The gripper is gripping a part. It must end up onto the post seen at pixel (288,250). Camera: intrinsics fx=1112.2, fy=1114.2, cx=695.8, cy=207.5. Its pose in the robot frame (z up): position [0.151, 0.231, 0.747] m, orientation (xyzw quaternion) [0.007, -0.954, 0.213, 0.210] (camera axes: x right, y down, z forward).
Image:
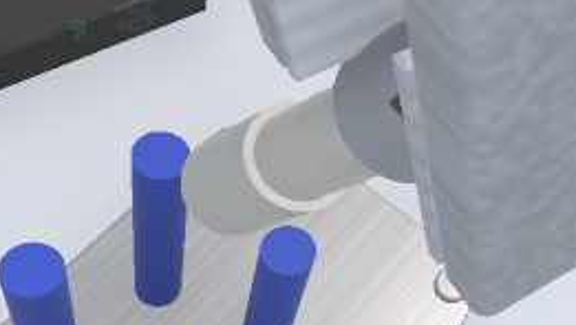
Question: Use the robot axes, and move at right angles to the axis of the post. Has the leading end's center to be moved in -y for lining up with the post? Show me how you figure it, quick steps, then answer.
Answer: Move right ≈ 7.2 mm, along [-0.99, 0.10, 0.00]
Move away from the camera ≈ -2.6 mm, along [-0.10, -0.99, 0.00]
y: 7.2 × 0.1 + -2.6 × -0.99 = 3.3 mm
Final answer: no

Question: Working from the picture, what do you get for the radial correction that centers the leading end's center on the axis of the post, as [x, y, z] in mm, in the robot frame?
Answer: [-6.9, 3.3, 0.0]

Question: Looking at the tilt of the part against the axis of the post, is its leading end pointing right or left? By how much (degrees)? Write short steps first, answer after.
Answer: Leading end at (232, 186)
30 mm back along its center line: (355, 131)
If it were straight, that would be at (253, 40)
The difference has a component of 118.2 px right
At about 12.08 px/mm, that's 118.2 / 12.08 = 9.8 mm
Its top leans asin(9.8 / 30) = 19° that way, so its leading end points left
Final answer: left, 19°

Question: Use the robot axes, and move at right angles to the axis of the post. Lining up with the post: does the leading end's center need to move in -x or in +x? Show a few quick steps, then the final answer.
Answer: Move right ≈ 7.2 mm, along [-0.99, 0.10, 0.00]
Move away from the camera ≈ -2.6 mm, along [-0.10, -0.99, 0.00]
x: 7.2 × -0.99 + -2.6 × -0.1 = -6.9 mm
Final answer: -x

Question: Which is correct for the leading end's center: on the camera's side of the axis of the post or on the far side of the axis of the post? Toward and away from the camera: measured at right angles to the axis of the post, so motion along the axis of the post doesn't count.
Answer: far side

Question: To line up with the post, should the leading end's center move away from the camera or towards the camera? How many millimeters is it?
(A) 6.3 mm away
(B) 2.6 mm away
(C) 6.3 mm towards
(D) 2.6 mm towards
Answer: D

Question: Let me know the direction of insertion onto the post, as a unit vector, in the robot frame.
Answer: [0.00, 0.00, -1.00]

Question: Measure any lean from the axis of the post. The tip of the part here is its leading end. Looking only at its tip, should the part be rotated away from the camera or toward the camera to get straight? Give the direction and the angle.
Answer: Toward the camera, 11°

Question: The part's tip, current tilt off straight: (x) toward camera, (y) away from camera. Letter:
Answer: y
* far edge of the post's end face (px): (293, 226)
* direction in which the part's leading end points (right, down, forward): [-0.67, 0.15, 0.73]
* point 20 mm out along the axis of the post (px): (308, 177)
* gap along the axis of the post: 8.8 mm
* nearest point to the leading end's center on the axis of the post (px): (296, 220)
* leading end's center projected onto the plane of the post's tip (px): (227, 218)
